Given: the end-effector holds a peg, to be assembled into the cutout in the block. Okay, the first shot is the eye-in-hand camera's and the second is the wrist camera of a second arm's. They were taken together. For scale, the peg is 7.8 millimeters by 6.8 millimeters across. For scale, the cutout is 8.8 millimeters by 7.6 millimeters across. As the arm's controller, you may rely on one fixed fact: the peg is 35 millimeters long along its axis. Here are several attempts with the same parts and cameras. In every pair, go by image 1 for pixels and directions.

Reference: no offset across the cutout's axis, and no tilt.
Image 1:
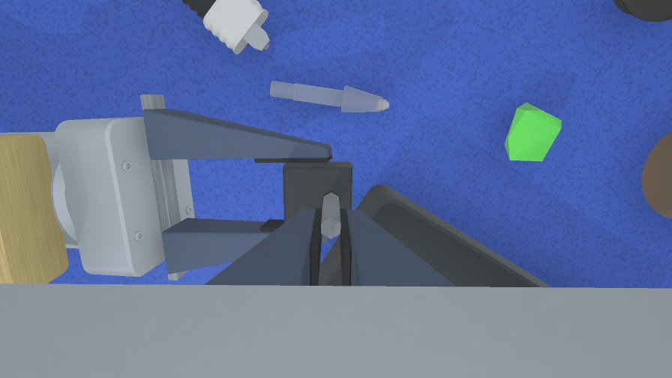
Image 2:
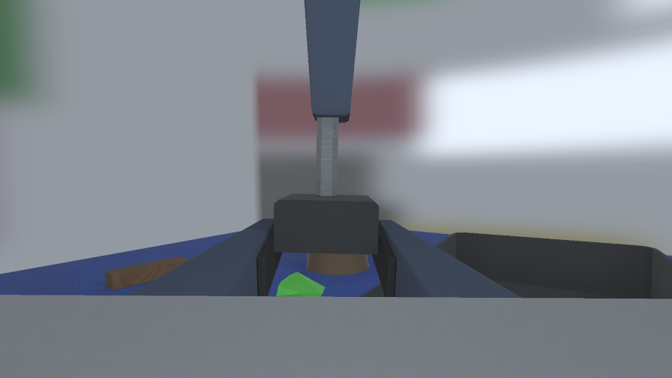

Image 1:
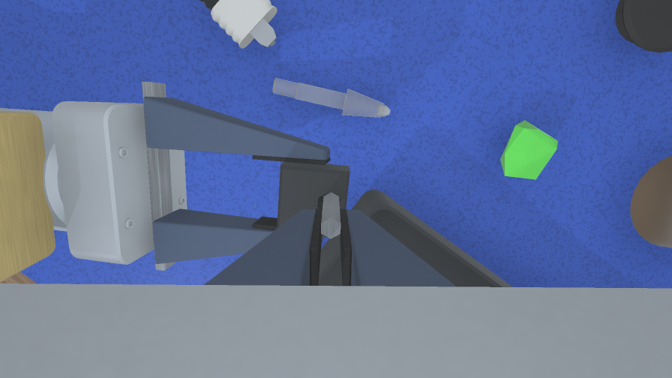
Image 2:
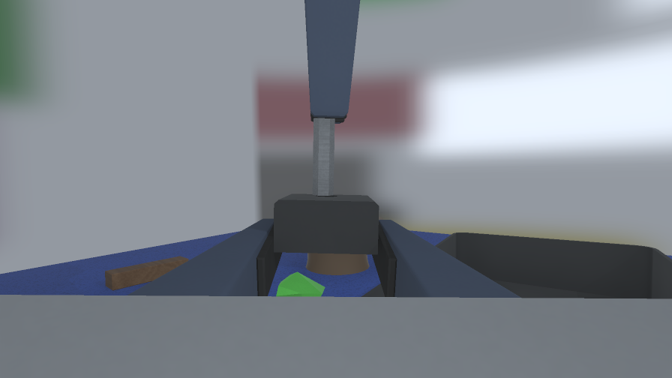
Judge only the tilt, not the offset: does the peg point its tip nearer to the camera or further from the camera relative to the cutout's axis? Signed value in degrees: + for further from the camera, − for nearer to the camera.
0
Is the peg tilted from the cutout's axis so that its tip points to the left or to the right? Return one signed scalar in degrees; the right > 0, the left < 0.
0
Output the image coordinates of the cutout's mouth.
(326, 203)
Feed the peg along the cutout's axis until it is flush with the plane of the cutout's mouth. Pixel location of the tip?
(331, 200)
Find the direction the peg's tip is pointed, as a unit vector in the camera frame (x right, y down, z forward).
[-0.01, -0.24, 0.97]

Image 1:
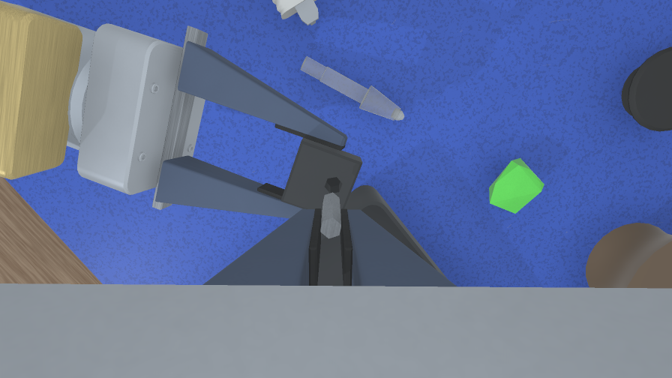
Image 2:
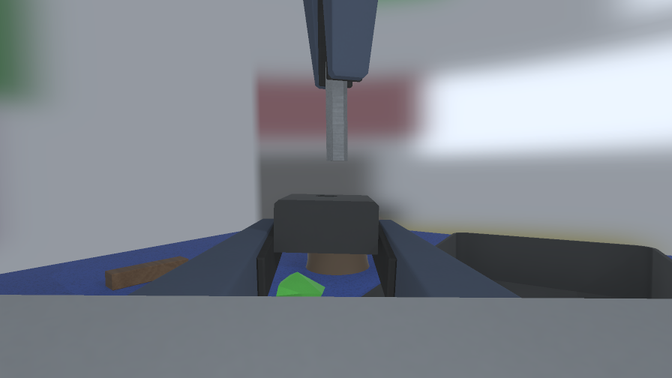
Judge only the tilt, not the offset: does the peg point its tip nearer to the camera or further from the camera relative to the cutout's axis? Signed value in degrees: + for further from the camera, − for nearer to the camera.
2
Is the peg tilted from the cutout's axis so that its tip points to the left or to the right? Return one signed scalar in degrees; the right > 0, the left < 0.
0
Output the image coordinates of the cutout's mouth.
(333, 185)
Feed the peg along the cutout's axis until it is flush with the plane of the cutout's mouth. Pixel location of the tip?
(331, 192)
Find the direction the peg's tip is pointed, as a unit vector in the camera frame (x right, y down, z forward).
[-0.01, -0.24, 0.97]

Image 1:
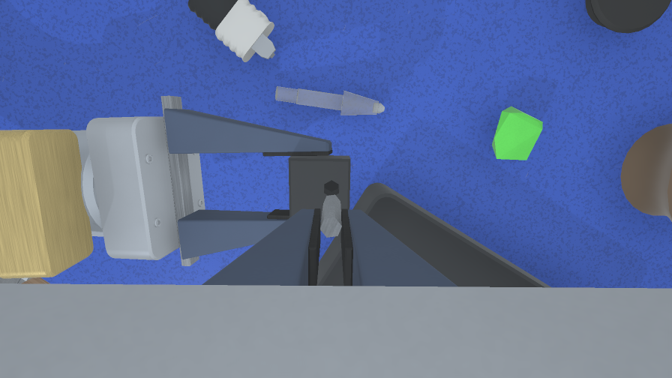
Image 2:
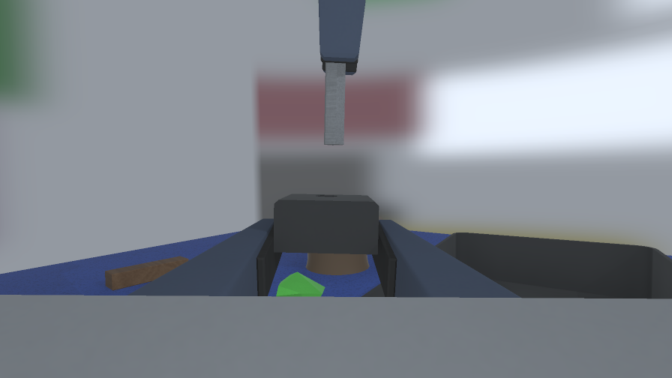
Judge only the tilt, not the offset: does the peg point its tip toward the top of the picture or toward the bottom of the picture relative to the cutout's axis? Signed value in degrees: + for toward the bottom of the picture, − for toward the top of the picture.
0
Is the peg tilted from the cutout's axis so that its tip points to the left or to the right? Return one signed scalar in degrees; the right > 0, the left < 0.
1
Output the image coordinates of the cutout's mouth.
(331, 188)
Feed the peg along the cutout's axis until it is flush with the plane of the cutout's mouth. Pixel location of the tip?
(331, 193)
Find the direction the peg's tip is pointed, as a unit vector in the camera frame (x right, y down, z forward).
[0.00, -0.21, 0.98]

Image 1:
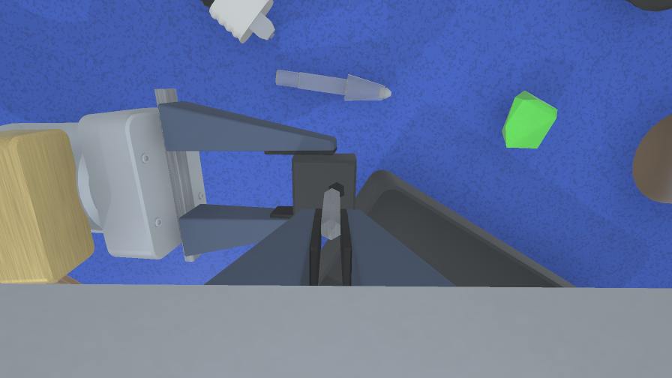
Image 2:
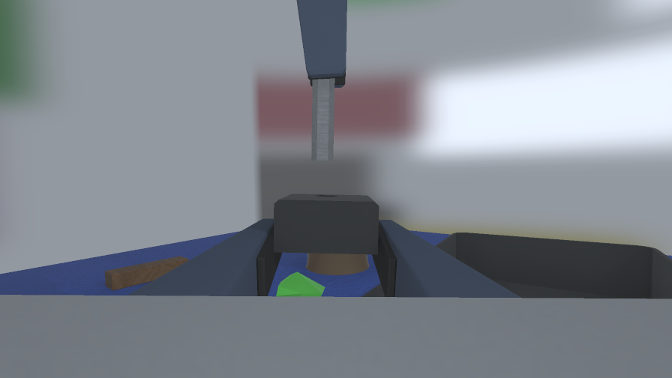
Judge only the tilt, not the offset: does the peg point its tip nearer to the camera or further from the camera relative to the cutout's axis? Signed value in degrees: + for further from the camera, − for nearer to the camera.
0
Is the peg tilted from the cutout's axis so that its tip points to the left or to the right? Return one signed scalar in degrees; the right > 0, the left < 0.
1
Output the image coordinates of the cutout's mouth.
(336, 190)
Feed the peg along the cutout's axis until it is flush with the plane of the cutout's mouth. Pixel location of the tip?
(332, 187)
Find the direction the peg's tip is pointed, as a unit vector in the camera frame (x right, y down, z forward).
[0.01, -0.31, 0.95]
